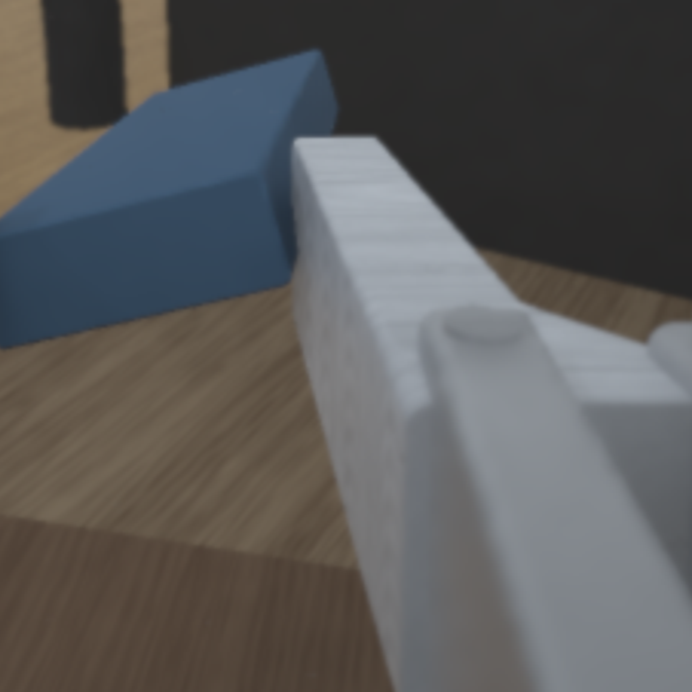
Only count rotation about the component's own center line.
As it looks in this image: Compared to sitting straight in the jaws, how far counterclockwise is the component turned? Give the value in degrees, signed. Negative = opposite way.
16
